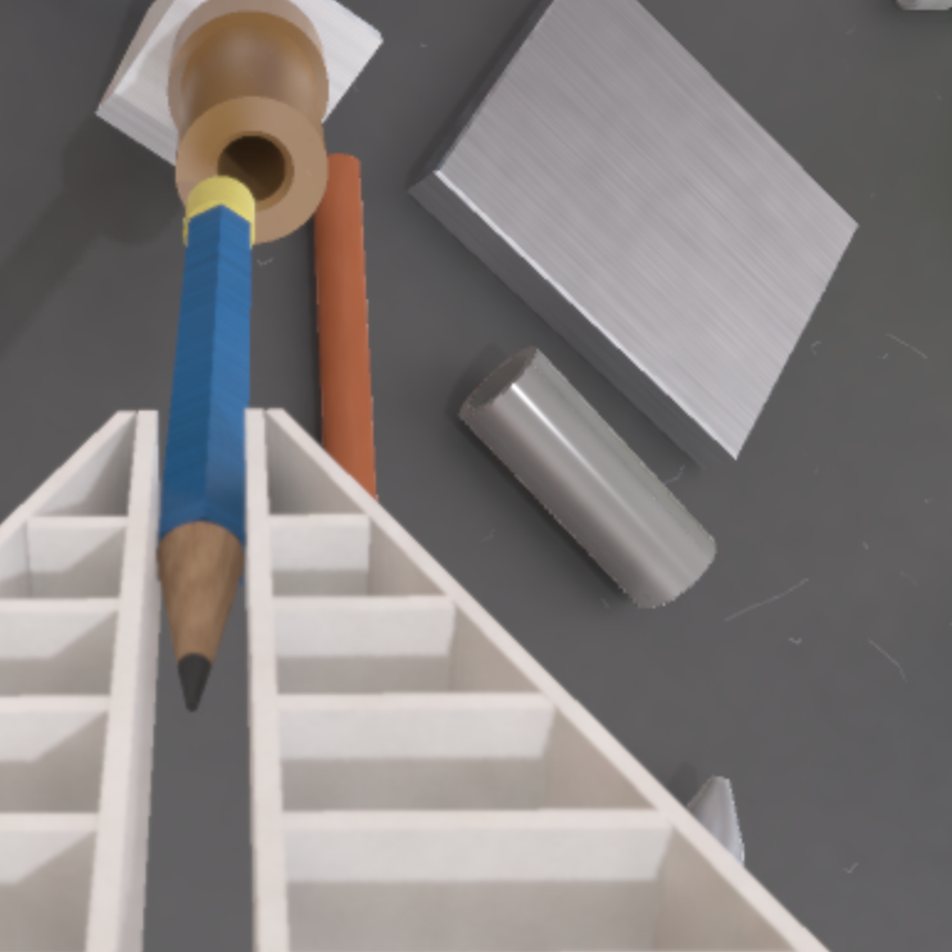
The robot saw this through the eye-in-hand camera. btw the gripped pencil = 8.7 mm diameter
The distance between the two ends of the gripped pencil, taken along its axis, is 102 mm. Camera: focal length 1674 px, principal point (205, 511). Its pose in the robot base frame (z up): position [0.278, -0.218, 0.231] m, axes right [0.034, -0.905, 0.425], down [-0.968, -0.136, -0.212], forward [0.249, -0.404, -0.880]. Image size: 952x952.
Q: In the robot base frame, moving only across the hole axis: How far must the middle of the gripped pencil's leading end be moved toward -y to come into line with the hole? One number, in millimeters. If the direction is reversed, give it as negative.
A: 3.3
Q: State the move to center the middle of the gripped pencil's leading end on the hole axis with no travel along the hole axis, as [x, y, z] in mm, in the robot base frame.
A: [0.8, -3.3, 2.3]
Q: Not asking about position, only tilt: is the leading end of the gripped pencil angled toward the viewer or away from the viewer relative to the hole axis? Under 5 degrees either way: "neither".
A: neither
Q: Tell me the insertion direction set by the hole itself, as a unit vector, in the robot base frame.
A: [0.71, -0.28, -0.64]
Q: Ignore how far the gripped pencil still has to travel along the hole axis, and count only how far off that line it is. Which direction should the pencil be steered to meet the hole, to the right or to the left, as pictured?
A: It should be steered to the right.
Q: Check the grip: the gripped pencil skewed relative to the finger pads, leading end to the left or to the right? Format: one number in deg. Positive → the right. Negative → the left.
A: 1
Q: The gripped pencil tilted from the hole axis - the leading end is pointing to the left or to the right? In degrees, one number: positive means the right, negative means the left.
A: 1
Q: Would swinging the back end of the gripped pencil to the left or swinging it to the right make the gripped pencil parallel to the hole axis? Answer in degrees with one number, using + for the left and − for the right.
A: -1
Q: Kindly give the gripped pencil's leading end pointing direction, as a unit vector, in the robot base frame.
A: [0.72, -0.30, -0.63]
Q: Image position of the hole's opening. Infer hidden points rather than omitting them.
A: (251, 171)
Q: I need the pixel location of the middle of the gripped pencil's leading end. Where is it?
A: (220, 206)
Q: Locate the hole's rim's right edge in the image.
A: (286, 171)
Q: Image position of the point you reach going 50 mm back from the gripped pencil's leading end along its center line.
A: (210, 386)
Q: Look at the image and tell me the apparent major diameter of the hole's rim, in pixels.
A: 70 px
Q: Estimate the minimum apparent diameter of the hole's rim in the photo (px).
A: 66 px
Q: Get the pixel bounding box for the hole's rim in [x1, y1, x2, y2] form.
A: [216, 138, 286, 204]
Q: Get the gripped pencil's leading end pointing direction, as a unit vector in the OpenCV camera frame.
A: [0.03, -0.52, 0.85]
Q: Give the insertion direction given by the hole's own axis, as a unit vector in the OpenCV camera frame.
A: [0.01, -0.52, 0.86]
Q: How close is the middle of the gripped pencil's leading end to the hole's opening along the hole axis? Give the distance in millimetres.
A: 10.3 mm
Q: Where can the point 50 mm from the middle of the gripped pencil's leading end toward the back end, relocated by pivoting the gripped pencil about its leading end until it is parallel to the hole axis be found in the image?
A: (220, 386)
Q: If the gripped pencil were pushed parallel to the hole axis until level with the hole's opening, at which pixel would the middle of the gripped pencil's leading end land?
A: (220, 178)
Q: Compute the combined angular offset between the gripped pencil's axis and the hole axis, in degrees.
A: 1 degree
